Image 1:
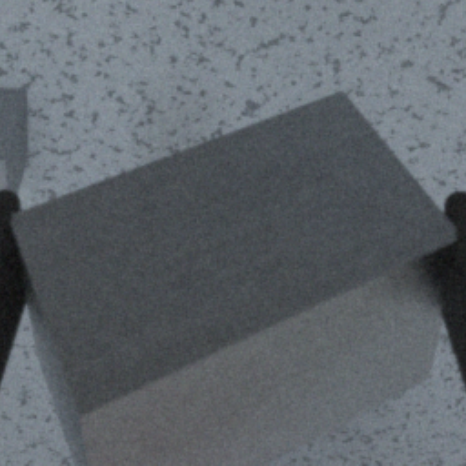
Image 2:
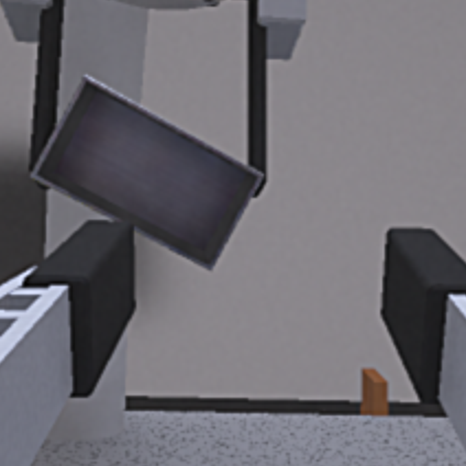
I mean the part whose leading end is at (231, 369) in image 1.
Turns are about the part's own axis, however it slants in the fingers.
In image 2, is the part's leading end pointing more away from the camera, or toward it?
Toward
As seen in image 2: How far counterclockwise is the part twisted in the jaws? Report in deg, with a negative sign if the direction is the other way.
-26
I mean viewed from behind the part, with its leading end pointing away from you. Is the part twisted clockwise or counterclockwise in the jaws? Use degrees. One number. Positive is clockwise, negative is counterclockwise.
-26
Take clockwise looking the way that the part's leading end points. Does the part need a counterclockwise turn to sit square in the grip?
No
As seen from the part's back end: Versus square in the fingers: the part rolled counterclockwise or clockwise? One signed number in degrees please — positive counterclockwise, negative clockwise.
+26
